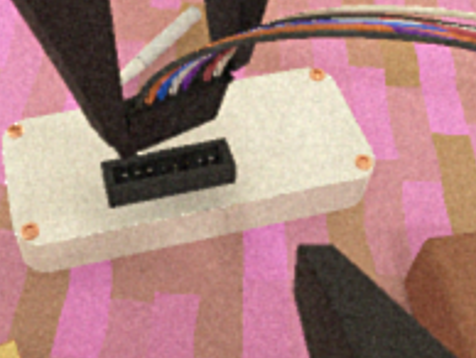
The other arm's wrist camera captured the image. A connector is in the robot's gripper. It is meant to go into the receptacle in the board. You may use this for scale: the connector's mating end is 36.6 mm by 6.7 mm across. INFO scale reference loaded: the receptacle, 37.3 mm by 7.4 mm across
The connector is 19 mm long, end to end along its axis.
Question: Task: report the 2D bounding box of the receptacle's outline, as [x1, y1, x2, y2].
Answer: [110, 145, 226, 184]

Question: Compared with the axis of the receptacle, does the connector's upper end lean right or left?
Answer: right

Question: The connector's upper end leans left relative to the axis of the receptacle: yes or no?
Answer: no

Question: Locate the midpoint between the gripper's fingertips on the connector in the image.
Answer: [171, 96]

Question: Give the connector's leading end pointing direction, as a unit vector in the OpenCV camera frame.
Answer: [-0.19, 0.63, 0.75]

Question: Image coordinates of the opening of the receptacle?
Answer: [168, 164]

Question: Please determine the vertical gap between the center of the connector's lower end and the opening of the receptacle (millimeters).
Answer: 18.4 mm

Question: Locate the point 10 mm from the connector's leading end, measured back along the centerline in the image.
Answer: [171, 110]

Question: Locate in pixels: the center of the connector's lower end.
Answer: [165, 131]

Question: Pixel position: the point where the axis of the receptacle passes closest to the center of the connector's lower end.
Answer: [168, 128]

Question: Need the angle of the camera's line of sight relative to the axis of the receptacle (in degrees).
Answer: 37.2 degrees

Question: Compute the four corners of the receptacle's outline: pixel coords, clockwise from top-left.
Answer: [110, 166], [219, 145], [226, 162], [115, 184]

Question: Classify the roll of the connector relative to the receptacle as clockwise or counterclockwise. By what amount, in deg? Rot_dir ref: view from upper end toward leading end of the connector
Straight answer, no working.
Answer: counterclockwise, 22.2 degrees

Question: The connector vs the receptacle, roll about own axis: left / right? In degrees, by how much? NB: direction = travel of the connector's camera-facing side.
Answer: right, 22.2 degrees

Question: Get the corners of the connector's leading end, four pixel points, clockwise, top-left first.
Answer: [109, 145], [204, 104], [217, 119], [122, 161]

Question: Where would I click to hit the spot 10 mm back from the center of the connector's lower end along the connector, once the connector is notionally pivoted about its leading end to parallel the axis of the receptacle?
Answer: [165, 110]

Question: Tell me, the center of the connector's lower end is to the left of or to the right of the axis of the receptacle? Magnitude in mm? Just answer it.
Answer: left, 0.9 mm

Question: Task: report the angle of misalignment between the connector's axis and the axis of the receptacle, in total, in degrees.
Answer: 11.7 degrees
